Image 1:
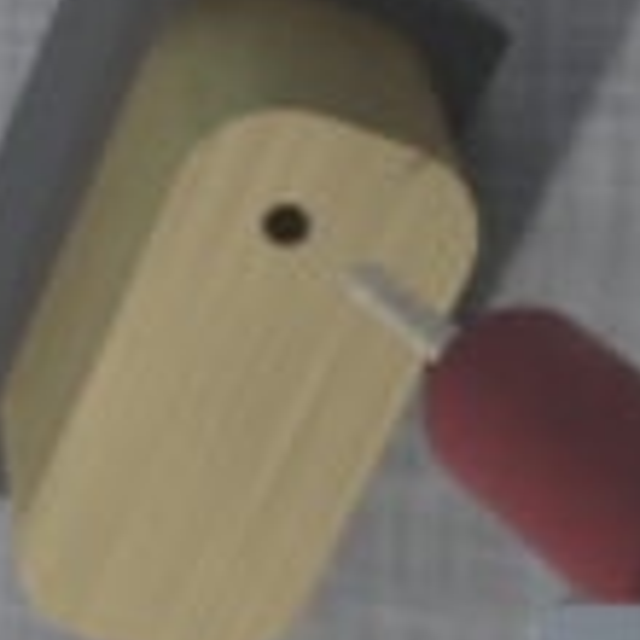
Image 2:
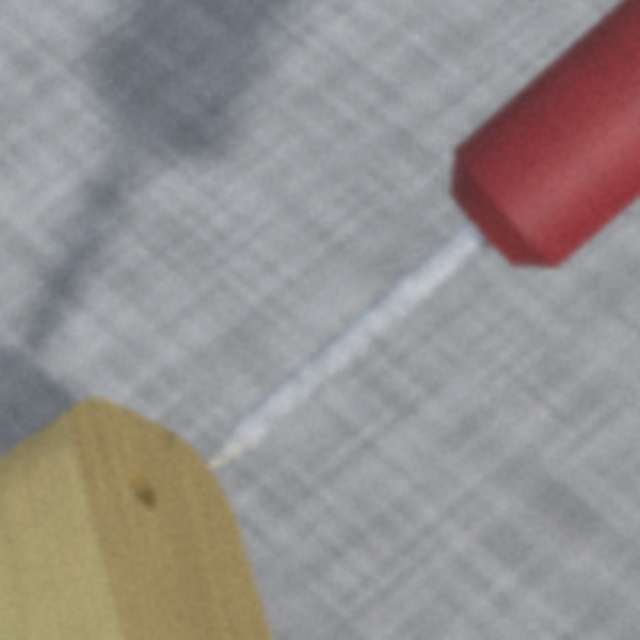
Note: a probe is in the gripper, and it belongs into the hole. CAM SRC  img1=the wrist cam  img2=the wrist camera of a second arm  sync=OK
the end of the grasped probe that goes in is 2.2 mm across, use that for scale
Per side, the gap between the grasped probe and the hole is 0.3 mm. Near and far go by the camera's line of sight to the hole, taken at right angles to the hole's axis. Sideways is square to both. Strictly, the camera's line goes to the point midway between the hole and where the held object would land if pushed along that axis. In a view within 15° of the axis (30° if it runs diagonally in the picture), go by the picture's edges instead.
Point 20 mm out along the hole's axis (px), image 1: (329, 400)

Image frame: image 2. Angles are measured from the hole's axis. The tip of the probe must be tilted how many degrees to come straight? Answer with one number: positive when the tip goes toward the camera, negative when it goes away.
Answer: -14°

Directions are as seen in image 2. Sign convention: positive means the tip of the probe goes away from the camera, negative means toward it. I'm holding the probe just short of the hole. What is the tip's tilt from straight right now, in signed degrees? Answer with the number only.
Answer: -14
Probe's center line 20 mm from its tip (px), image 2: (439, 266)
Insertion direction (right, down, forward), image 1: [-0.22, -0.57, 0.80]
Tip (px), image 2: (209, 466)

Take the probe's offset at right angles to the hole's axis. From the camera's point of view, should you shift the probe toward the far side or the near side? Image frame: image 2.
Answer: The near side

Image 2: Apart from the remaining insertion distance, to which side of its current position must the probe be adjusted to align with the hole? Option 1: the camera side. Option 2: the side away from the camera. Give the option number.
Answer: 1
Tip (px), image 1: (347, 263)
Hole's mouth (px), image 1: (286, 225)
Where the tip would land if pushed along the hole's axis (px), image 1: (339, 232)
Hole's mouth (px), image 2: (143, 489)

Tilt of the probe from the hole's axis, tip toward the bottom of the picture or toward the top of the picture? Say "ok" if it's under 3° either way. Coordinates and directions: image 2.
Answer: Down

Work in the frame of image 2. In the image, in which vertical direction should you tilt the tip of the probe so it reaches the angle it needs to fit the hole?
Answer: Up

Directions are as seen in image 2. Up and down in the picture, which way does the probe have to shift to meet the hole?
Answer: Up
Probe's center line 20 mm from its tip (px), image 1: (476, 369)
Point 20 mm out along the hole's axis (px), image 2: (381, 333)
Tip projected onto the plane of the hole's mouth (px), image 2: (168, 493)
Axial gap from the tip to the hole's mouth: 3.7 mm

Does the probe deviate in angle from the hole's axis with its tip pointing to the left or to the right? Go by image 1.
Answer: Left

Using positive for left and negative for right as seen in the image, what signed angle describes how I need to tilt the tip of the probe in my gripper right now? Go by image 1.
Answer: -14°
